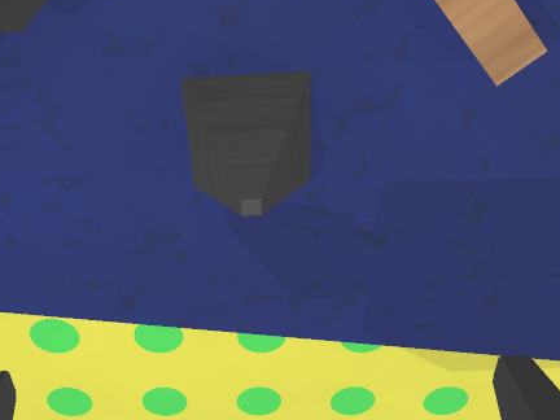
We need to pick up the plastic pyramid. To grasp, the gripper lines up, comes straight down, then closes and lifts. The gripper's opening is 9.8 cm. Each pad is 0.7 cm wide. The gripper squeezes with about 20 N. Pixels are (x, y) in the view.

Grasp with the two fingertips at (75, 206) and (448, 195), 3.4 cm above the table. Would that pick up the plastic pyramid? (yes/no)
yes
